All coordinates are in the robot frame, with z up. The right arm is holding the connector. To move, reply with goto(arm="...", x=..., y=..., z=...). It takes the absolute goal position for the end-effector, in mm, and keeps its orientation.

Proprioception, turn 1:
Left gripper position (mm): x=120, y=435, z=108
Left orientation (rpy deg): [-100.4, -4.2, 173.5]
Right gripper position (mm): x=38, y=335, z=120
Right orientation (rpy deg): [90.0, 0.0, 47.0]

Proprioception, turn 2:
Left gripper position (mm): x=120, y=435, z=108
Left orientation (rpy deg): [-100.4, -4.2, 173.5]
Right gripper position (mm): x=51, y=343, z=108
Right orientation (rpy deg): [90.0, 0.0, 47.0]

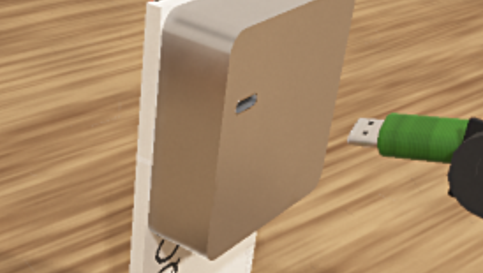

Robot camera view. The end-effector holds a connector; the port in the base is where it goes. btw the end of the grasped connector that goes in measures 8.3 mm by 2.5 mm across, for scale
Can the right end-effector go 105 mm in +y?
goto(arm="right", x=51, y=448, z=108)
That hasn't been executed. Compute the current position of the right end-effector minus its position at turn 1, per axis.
x=13, y=8, z=-12
